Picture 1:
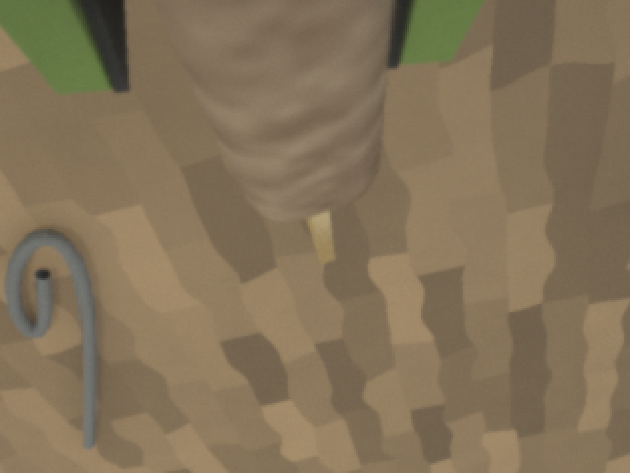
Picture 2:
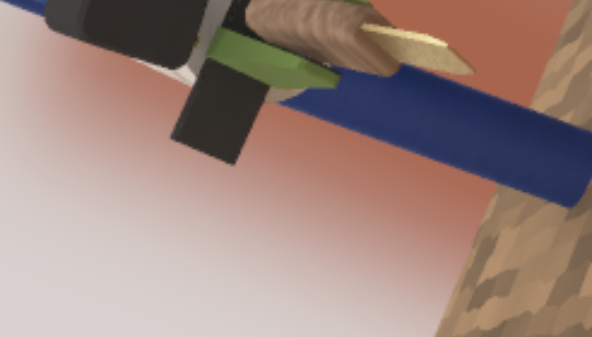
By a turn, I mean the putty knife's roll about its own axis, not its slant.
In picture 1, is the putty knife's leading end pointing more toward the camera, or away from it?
away

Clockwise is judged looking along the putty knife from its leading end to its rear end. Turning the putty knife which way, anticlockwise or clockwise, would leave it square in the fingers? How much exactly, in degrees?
anticlockwise, 12°

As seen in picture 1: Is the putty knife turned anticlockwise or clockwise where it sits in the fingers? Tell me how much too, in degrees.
anticlockwise, 12°

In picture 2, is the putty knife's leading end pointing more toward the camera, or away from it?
toward

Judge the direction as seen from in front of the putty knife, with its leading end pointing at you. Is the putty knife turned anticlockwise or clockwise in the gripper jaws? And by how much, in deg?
clockwise, 12°

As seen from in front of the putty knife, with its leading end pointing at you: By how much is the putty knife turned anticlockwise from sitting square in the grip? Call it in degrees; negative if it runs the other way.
-12
